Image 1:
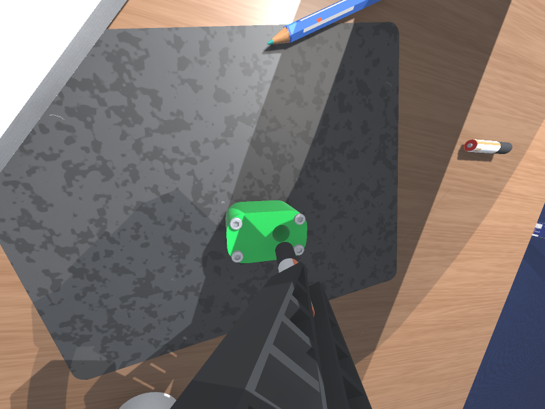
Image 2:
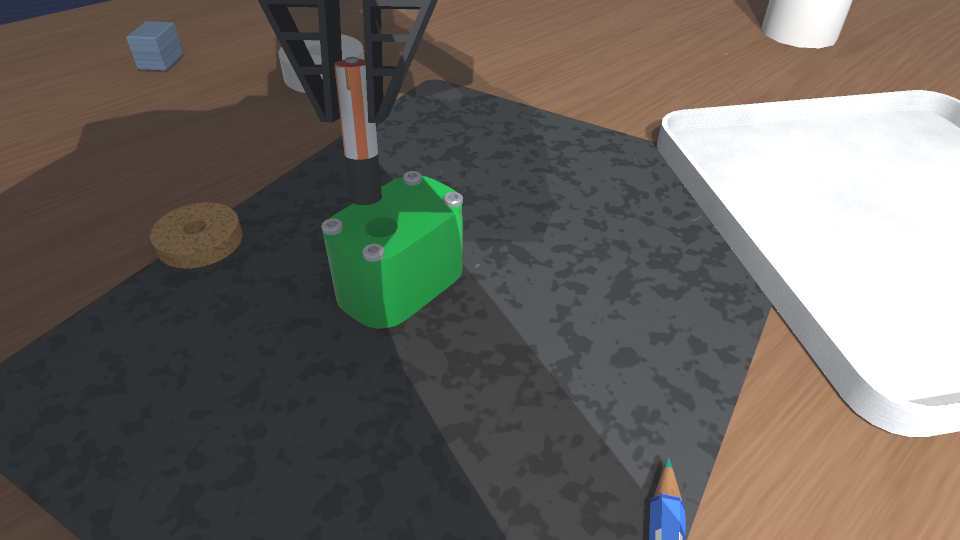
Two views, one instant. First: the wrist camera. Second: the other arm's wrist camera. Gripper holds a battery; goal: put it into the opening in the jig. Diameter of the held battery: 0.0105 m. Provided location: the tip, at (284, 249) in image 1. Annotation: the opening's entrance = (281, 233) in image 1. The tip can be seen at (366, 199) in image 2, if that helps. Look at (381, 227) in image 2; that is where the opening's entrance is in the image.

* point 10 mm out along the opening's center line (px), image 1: (286, 239)
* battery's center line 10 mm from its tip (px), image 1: (286, 260)
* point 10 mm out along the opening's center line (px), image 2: (378, 202)
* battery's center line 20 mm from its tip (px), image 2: (360, 140)
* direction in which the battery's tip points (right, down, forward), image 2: [0.00, 0.86, 0.51]
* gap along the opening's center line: 8.0 mm
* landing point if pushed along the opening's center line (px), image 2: (368, 218)
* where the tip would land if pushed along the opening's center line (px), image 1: (280, 243)
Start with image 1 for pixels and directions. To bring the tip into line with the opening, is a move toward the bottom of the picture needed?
no
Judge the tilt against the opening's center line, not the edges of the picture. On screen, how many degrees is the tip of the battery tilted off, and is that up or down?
8°, up
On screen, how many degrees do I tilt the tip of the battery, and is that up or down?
8°, down
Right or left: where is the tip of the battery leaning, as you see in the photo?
right
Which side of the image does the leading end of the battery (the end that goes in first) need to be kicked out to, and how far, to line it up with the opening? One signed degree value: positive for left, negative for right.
8°
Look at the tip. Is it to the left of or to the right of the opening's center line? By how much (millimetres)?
left, 0.4 mm
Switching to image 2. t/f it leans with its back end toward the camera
false
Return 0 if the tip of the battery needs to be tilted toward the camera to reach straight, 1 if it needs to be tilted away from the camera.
1
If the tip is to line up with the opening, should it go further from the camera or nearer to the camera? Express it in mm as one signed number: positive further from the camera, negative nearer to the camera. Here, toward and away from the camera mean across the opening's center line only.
-5.5
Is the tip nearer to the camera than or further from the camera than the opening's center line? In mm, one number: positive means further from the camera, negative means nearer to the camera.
5.5
